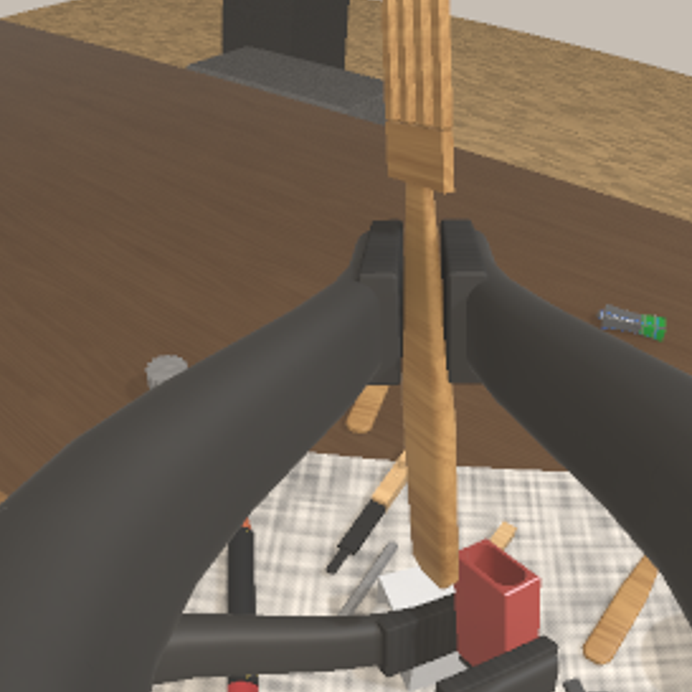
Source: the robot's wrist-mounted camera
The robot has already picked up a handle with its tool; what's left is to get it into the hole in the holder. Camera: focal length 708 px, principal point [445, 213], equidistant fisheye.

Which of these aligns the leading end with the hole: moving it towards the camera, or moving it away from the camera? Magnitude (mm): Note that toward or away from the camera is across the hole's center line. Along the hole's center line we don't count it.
Away, 8 mm
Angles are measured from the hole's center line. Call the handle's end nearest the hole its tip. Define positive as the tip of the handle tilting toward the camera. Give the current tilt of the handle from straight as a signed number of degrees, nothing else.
-4
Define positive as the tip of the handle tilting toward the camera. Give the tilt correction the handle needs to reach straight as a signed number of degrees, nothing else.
4
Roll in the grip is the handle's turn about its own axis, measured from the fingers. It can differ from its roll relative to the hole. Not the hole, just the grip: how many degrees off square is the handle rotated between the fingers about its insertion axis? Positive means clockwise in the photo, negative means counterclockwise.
-31°
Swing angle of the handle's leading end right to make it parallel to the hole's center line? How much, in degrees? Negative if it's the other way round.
1
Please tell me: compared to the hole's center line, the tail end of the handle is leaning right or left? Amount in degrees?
Right, 1°
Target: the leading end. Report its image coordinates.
[435, 577]
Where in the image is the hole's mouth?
[495, 564]
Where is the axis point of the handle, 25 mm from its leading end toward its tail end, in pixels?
[431, 490]
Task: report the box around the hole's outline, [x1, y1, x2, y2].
[466, 544, 525, 585]
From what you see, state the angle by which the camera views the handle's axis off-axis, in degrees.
46°
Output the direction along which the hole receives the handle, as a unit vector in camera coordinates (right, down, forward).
[0.05, 0.98, 0.19]
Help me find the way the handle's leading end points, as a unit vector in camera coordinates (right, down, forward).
[0.03, 0.97, 0.25]
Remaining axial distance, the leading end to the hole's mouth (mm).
4 mm
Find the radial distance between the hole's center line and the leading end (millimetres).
16 mm
